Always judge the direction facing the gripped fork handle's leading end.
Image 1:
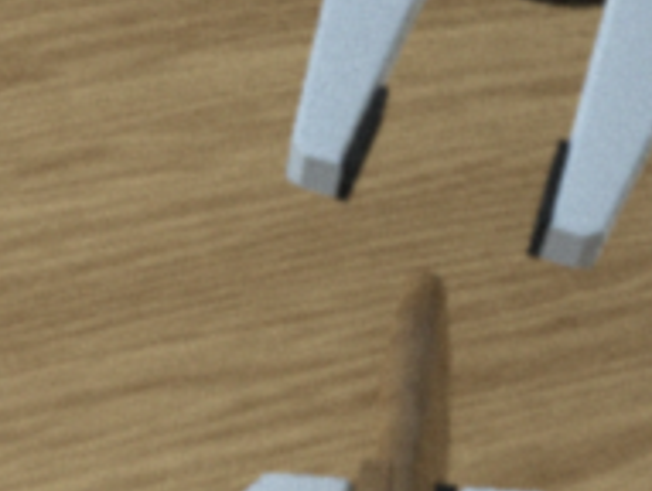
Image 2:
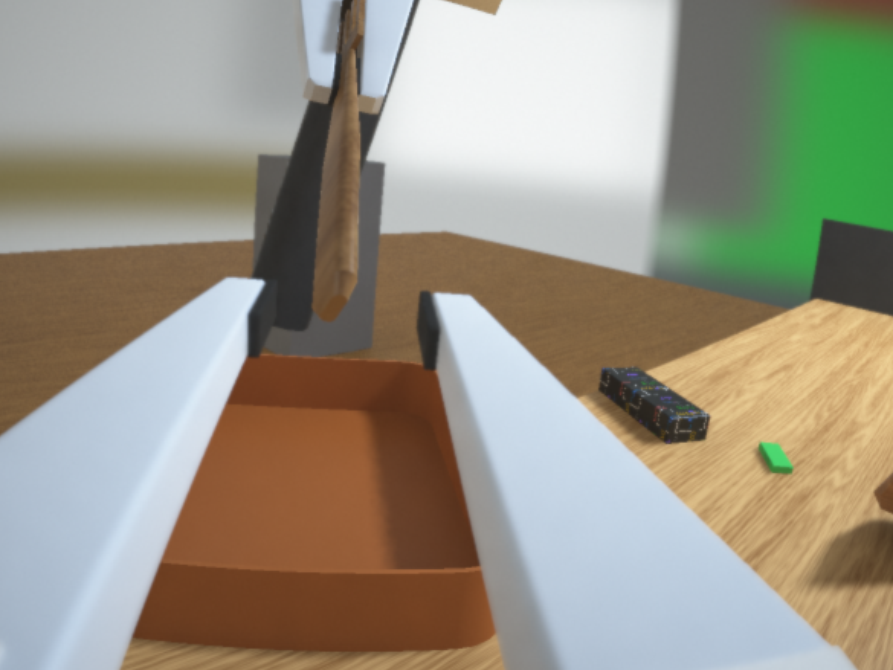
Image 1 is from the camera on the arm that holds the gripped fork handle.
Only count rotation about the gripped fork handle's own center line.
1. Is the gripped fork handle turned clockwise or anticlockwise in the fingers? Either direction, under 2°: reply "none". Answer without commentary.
clockwise
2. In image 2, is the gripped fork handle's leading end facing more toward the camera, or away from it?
toward
